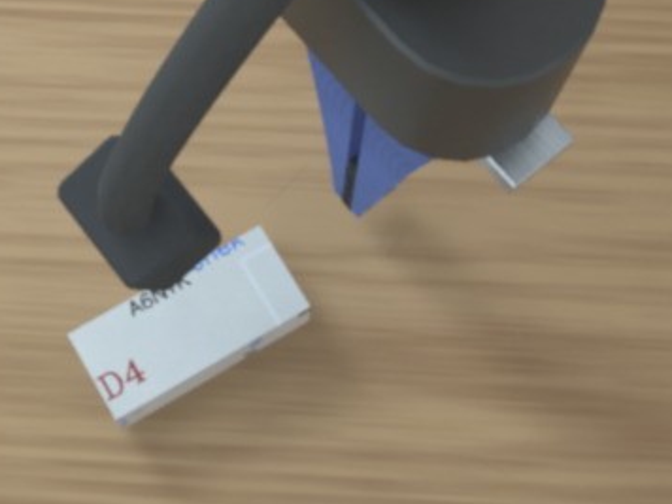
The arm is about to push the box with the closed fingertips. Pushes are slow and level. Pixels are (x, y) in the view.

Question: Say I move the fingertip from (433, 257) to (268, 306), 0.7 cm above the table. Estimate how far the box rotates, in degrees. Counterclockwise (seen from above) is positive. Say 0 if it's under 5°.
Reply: 0

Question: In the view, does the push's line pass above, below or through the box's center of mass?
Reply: Through it

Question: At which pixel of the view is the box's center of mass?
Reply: (191, 327)

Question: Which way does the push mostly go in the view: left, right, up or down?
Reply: left
